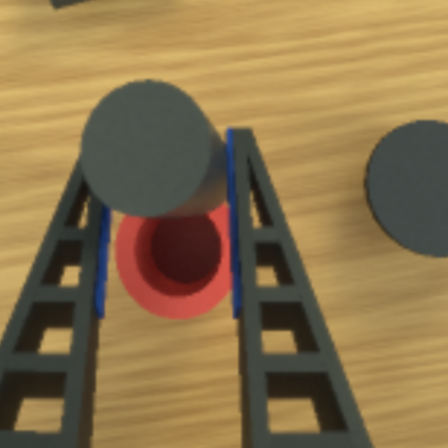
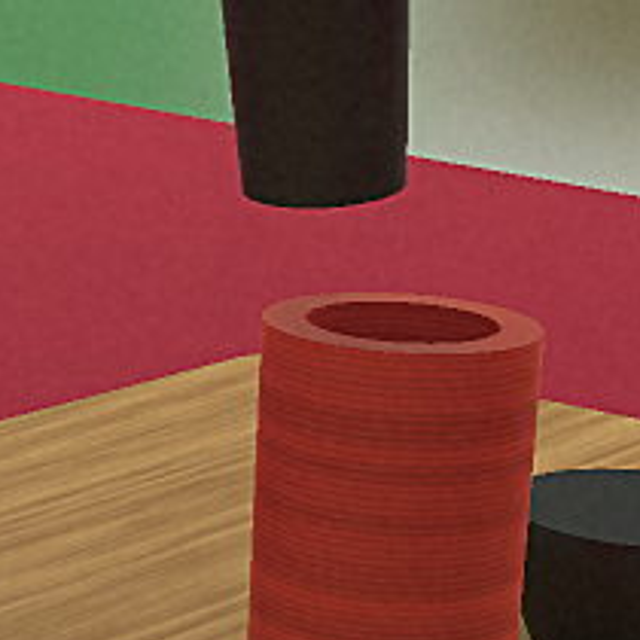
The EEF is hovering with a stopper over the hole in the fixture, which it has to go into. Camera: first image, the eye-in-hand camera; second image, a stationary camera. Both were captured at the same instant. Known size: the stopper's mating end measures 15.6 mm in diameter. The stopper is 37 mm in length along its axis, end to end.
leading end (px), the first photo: [195, 173]
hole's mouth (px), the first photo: [178, 249]
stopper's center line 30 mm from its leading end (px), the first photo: [157, 153]
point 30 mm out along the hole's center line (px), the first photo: [168, 252]
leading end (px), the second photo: [324, 185]
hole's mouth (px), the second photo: [403, 321]
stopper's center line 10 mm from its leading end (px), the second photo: [318, 64]
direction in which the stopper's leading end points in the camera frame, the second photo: [0.05, 0.89, 0.46]
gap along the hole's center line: 8.8 mm
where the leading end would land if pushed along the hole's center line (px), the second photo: [318, 290]
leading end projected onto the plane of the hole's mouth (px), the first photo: [196, 177]

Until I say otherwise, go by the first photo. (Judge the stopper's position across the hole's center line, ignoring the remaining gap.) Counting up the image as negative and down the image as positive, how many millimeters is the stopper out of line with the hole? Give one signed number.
-12.4 mm

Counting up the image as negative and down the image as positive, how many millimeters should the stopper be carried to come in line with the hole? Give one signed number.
+12.4 mm

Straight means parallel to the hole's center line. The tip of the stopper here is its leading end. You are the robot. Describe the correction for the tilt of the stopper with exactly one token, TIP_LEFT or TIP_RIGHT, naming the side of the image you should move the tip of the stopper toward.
TIP_LEFT

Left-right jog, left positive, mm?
3.3 mm

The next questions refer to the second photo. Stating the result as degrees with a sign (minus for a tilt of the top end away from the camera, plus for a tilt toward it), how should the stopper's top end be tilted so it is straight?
-6.2°
